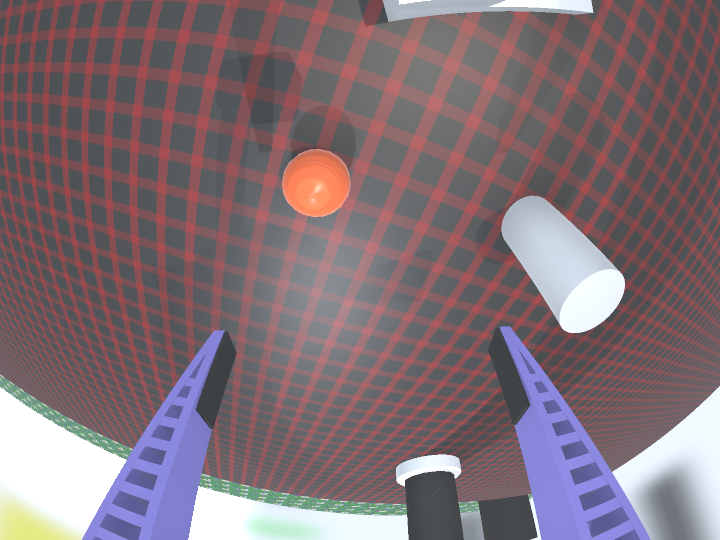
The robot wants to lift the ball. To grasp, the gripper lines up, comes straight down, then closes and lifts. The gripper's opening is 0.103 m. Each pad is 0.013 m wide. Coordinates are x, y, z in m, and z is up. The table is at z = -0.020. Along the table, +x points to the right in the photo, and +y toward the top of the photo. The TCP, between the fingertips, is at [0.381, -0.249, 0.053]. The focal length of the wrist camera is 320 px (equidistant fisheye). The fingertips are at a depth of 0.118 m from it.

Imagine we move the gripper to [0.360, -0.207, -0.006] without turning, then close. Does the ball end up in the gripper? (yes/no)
yes

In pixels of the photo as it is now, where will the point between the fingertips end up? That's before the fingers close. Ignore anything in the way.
[316, 182]

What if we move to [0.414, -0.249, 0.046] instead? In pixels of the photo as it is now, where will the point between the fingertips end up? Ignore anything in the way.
[445, 329]

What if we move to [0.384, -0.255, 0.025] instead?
[369, 305]

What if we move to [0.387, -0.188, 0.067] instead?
[393, 211]
